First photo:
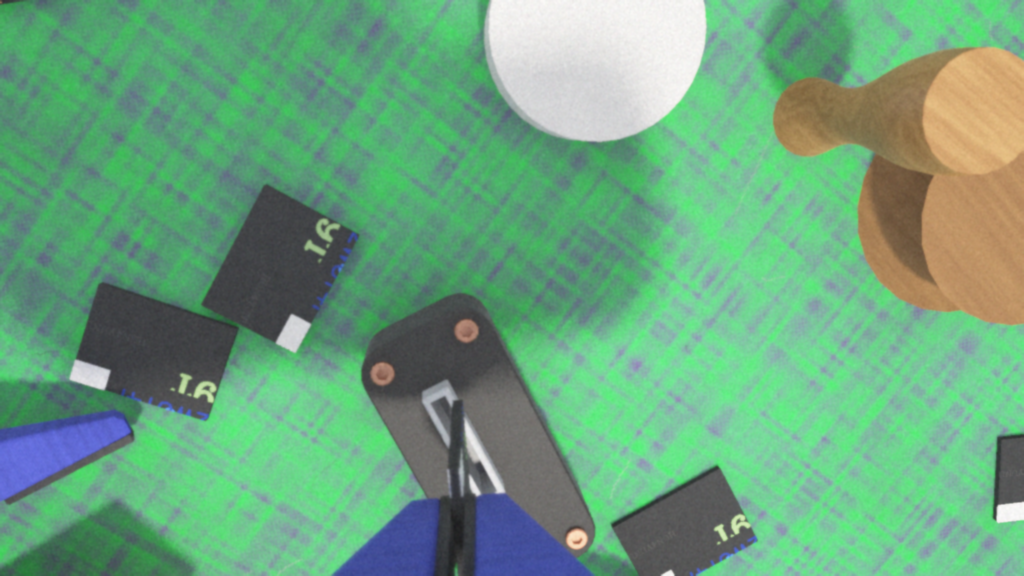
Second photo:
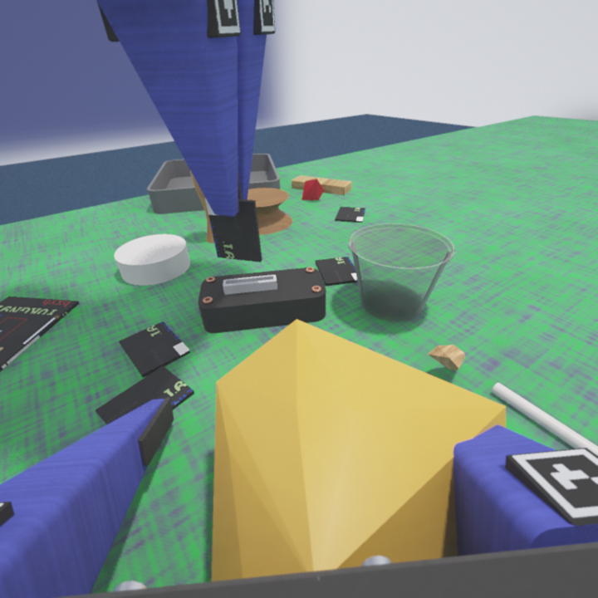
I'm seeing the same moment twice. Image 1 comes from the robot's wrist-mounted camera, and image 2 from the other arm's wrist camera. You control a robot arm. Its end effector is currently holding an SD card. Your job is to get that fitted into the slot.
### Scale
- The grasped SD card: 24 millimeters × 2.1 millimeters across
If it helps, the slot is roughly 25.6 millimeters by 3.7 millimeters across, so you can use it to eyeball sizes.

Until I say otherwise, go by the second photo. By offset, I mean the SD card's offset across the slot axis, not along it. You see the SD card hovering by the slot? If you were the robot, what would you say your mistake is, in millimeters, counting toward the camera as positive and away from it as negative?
-1.1 mm

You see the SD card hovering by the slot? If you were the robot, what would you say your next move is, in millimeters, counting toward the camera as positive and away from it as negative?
+1.1 mm

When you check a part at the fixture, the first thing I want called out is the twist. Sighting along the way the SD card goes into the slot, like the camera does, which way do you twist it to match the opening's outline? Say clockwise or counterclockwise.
counterclockwise

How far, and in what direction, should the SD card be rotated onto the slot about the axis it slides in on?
22 degrees counterclockwise

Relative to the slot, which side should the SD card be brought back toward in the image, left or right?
Right

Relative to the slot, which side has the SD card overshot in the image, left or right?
Left

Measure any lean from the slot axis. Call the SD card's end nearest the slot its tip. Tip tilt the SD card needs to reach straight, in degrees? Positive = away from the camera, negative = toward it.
-3°
